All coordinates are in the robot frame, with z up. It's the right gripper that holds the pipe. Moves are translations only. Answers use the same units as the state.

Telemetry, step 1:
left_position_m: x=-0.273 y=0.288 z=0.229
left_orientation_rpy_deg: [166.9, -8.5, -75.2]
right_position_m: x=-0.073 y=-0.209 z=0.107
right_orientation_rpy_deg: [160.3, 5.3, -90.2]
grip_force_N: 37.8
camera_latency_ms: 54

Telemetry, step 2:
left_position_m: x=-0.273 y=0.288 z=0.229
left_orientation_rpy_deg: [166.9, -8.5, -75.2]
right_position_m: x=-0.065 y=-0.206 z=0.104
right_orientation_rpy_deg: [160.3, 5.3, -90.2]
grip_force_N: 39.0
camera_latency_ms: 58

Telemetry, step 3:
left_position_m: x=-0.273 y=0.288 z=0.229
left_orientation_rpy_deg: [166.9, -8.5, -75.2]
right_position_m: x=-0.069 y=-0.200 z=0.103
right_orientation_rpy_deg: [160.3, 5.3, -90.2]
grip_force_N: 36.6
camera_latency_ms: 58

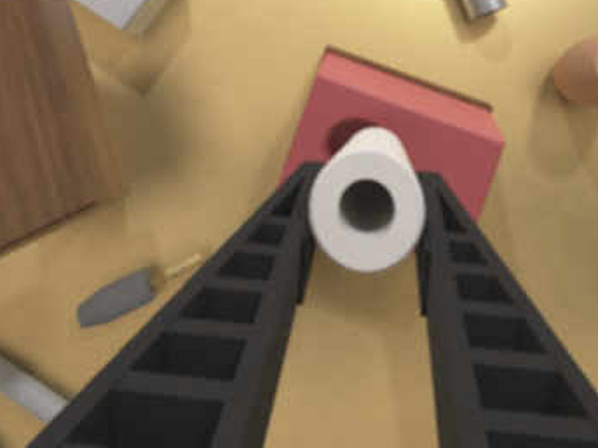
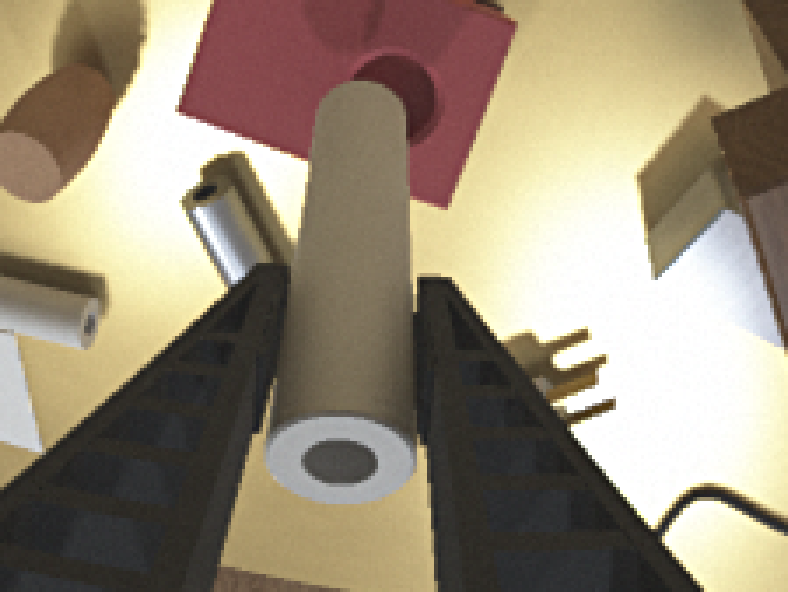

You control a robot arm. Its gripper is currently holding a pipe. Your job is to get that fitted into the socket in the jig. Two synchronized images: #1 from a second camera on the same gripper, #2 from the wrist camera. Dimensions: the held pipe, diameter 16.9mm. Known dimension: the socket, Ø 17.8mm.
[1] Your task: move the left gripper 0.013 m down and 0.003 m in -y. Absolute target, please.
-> x=-0.273 y=0.285 z=0.216

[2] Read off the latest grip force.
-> 36.6 N
